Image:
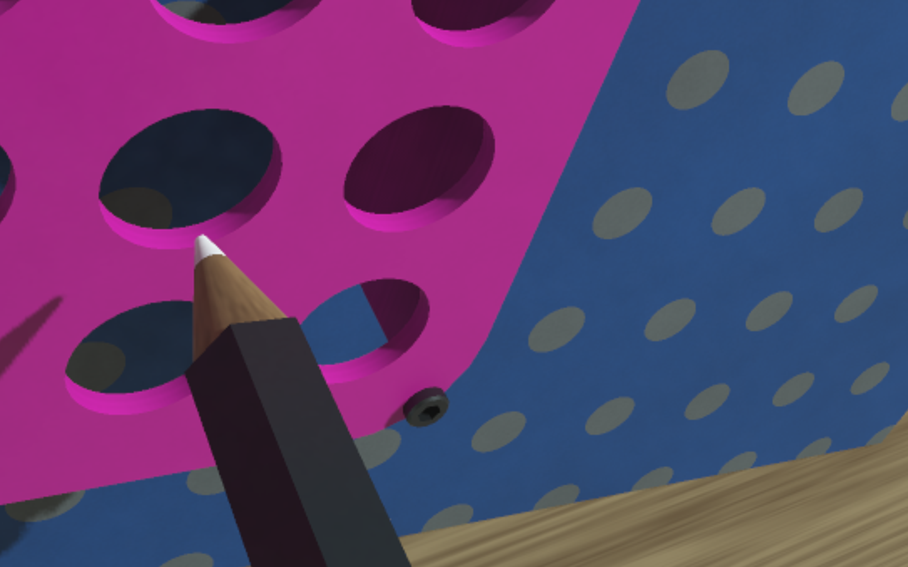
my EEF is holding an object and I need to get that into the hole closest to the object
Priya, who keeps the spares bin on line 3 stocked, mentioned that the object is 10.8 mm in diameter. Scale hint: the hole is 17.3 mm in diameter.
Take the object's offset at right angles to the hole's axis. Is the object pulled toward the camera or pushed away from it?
pulled

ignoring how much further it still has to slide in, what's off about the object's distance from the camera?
it's too close

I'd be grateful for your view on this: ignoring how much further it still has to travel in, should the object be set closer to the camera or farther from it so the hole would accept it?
farther

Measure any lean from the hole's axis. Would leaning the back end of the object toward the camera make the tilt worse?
Yes

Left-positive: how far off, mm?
1.2 mm
